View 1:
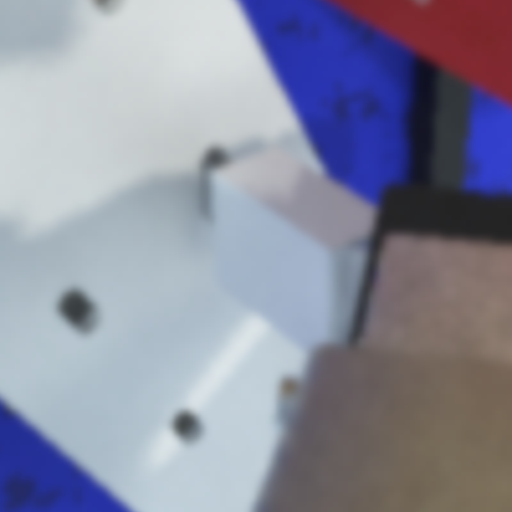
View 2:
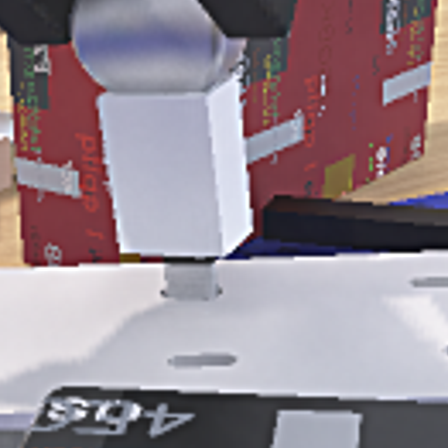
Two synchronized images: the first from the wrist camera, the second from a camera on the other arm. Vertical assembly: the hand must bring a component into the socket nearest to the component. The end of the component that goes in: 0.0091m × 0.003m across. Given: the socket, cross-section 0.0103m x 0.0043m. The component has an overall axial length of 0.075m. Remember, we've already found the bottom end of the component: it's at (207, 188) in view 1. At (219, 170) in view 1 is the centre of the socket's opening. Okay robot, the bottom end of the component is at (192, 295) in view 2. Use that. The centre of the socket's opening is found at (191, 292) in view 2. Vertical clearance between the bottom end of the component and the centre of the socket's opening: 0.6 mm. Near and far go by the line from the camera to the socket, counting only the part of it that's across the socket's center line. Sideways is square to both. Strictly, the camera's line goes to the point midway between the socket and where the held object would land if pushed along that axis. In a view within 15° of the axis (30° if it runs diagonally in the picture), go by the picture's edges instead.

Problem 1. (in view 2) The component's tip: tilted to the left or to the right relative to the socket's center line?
right

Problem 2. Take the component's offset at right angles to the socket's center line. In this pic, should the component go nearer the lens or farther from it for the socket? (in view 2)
Farther

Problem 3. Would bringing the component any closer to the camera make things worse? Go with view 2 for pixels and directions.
Yes

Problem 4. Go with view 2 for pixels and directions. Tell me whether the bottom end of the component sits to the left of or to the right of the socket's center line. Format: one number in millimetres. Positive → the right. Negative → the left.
0.3

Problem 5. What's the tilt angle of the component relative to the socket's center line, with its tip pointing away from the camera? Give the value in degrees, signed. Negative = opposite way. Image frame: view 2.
1

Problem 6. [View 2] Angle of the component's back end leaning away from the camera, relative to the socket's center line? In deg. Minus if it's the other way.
-1

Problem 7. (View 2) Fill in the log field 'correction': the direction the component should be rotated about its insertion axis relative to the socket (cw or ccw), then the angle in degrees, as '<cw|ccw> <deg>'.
ccw 29

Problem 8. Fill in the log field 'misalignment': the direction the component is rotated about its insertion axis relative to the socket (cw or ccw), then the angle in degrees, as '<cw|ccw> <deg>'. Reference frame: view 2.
cw 29
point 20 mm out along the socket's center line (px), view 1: (317, 241)
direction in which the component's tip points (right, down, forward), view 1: [-0.67, -0.42, 0.62]
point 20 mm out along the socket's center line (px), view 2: (190, 167)
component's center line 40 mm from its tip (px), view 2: (160, 32)
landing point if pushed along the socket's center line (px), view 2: (192, 299)
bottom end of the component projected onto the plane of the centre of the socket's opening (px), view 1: (204, 186)
